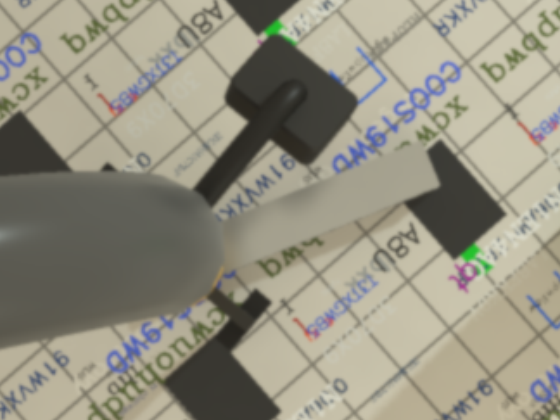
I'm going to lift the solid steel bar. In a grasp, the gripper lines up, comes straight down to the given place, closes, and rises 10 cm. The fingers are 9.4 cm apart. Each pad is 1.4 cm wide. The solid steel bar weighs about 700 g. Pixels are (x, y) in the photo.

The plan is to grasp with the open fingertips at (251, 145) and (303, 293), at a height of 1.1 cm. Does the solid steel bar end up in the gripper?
Yes.
